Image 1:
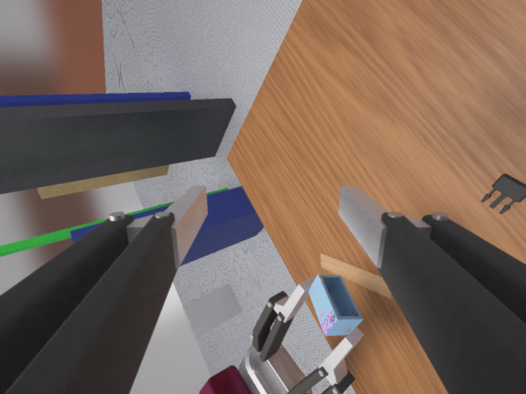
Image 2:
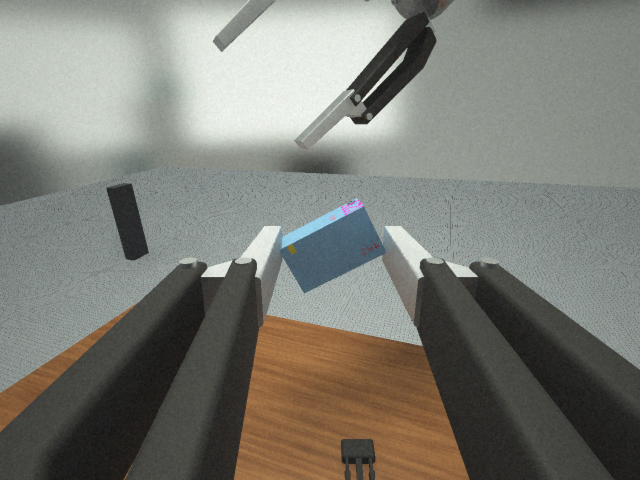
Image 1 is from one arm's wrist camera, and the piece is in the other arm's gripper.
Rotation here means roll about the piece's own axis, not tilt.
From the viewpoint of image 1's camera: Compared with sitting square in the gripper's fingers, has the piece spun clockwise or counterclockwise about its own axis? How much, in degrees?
28° clockwise

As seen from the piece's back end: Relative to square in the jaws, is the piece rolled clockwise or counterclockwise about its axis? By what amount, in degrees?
28° counterclockwise

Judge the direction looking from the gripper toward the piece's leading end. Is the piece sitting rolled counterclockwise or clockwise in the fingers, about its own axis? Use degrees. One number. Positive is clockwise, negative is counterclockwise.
-28

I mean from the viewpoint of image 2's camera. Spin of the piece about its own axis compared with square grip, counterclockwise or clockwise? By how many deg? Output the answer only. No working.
28° counterclockwise
